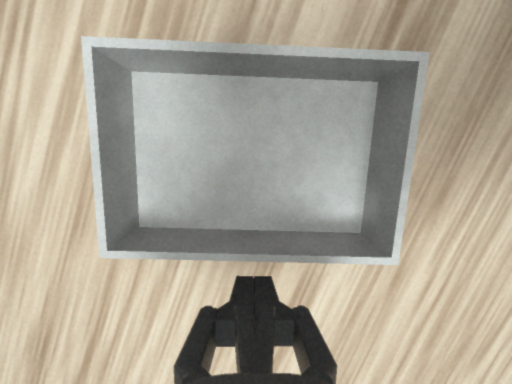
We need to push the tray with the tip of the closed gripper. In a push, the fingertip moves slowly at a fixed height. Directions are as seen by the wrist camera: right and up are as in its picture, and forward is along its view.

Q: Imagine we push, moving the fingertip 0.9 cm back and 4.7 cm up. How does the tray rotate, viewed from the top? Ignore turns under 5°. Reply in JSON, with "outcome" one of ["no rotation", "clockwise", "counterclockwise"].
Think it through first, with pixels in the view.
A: The push goes from (253, 286) to (253, 204).
In the view, it goes mostly up.
The center of mass is at (253, 158).
The push's line passes through the center of mass.
Pushing up, through the center of mass, slides it with almost no turn.
Answer: {"outcome": "no rotation"}

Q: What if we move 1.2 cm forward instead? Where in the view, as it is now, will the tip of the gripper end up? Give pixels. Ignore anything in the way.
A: (253, 278)

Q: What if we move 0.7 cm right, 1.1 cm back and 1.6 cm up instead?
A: (266, 264)

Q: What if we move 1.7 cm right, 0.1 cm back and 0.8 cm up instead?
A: (283, 273)

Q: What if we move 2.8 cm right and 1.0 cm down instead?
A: (303, 304)
